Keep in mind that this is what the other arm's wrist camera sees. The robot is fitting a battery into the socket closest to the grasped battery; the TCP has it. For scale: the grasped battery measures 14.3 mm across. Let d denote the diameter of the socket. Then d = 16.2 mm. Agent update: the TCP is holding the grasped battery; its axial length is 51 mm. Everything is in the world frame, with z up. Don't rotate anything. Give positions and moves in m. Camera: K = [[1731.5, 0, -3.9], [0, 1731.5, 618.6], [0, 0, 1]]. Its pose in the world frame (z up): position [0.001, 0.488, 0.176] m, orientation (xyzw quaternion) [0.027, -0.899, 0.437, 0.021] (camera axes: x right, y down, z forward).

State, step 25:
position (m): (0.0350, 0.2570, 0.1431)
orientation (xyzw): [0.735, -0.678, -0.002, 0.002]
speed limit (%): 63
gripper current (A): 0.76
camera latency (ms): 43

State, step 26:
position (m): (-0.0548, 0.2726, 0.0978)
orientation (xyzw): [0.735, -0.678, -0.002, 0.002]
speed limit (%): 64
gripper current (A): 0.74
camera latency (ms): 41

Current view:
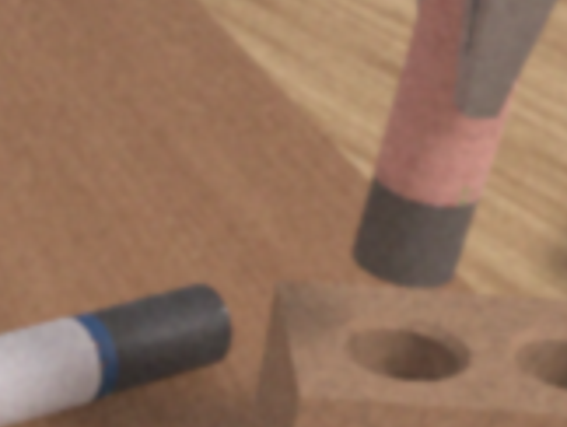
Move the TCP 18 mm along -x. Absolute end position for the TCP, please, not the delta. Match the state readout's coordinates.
(-0.0728, 0.2726, 0.0978)
